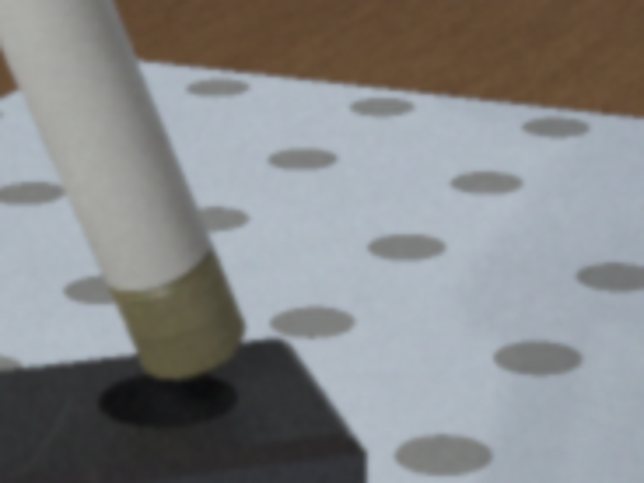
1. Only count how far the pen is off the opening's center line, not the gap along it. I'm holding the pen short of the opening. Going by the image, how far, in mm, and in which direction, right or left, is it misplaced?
2.6 mm, right
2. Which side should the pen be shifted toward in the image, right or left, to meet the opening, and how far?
Left, 2.6 mm
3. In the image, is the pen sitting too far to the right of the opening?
Yes
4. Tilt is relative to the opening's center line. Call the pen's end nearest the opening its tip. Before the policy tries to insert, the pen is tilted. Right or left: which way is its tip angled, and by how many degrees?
Right, 18.0 degrees
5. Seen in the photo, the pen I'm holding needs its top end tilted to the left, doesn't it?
No
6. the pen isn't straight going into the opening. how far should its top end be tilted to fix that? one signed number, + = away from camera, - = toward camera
+11.8°
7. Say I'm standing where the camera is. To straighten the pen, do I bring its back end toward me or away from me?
Away
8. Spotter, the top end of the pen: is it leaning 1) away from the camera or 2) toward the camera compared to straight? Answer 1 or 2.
2
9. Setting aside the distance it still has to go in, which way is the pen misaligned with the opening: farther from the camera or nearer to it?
Farther
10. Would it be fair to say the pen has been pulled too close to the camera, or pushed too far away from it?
pushed
